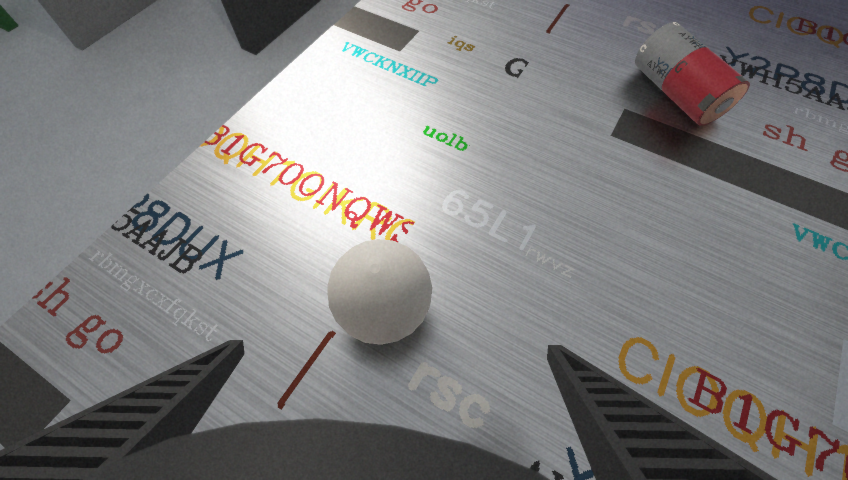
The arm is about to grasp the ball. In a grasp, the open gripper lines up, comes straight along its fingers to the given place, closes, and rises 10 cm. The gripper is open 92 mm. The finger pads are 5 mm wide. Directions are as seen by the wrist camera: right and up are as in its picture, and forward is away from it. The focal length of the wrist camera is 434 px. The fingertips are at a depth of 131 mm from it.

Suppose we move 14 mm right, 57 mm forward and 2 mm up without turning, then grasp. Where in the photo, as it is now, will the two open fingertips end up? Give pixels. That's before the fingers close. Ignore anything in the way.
[329, 309] and [541, 312]

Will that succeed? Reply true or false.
false
